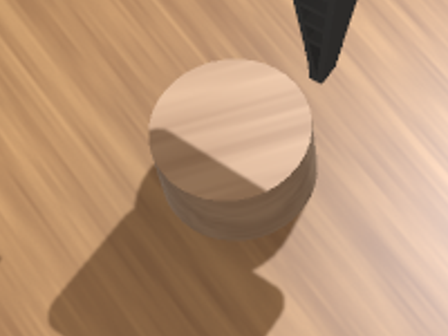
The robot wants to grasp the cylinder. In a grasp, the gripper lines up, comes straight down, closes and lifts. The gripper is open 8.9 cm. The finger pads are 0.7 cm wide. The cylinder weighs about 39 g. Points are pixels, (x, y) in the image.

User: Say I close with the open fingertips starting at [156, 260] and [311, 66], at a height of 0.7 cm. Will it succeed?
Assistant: Yes.
